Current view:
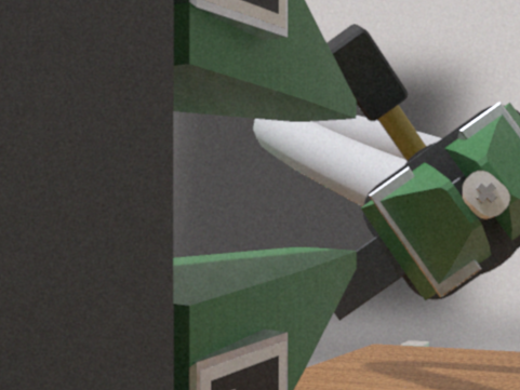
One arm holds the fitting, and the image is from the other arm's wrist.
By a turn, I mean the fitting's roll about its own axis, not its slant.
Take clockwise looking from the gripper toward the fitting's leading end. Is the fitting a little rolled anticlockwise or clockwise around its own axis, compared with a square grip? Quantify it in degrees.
12° clockwise
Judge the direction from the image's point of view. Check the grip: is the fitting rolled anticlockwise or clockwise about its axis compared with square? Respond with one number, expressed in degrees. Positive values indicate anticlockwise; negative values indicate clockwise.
12
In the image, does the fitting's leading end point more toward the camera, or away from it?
Toward
